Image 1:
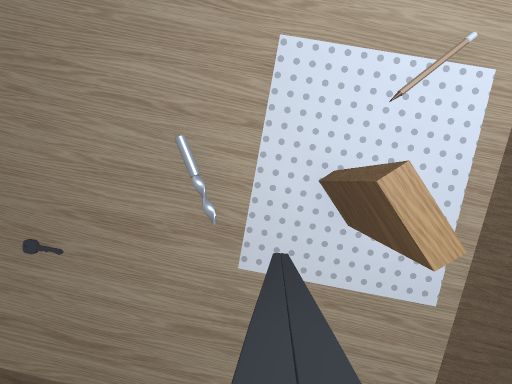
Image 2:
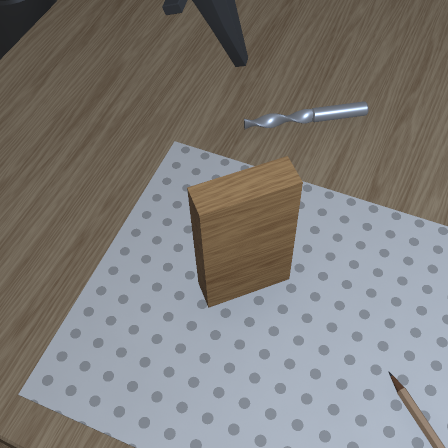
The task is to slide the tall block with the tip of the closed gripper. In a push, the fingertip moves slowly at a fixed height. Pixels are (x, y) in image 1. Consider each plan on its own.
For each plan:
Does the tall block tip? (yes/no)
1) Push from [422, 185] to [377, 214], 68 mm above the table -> yes
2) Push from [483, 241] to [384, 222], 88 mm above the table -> yes
